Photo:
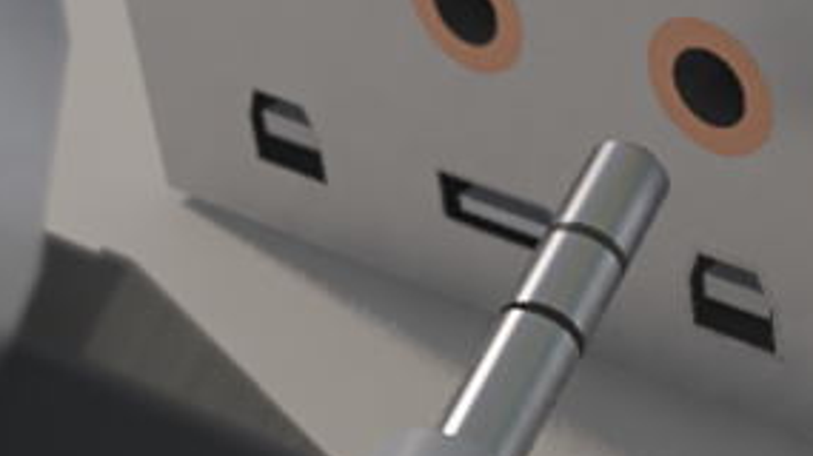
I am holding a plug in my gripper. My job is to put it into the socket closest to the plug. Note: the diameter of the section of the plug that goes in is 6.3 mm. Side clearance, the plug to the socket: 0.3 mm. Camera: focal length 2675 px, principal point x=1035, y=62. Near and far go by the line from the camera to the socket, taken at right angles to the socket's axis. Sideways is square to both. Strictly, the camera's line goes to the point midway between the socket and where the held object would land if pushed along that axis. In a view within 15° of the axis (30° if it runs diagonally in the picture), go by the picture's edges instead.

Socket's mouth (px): x=709, y=87
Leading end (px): x=634, y=163
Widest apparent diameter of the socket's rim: 93 px
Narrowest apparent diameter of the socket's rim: 60 px
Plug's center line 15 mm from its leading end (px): x=551, y=315
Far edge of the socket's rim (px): x=685, y=105
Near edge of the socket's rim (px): x=733, y=69
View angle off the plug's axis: 53°
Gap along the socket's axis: 9.1 mm
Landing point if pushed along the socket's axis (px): x=711, y=105
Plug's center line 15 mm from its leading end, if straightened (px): x=496, y=268
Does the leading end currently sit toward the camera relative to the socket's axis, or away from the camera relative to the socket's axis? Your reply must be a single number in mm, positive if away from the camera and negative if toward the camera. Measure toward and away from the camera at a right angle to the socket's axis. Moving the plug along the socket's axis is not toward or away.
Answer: 1.1
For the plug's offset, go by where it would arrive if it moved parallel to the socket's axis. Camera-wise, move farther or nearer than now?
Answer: Nearer
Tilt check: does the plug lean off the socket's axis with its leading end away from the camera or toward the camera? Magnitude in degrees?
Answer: 2° away
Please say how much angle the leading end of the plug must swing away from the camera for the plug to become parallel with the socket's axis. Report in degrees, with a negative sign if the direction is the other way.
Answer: -2
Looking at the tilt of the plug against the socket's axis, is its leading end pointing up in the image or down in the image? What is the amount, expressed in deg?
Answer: 19° up
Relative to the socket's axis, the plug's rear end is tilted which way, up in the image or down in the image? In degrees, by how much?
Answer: 19° down
